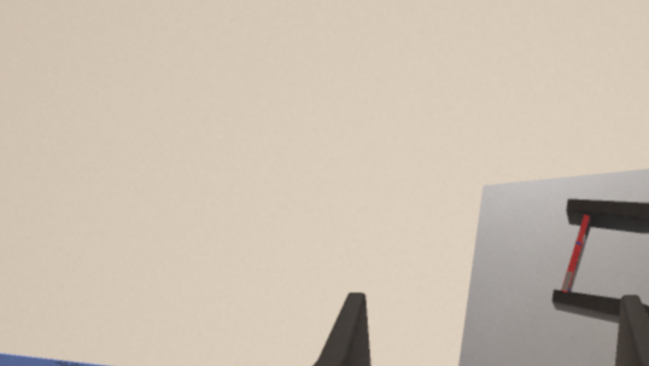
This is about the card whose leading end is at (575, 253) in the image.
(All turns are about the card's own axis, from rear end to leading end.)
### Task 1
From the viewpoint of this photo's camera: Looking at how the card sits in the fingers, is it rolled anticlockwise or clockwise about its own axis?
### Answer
clockwise
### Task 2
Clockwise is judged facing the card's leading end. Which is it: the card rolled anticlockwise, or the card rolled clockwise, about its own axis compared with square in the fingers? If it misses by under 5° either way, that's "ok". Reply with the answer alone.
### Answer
clockwise
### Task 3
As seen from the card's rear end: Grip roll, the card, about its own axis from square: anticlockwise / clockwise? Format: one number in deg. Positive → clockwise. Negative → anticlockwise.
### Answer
-8.2
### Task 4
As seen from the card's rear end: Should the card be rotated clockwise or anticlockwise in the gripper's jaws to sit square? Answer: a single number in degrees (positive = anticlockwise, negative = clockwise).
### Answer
-8.2
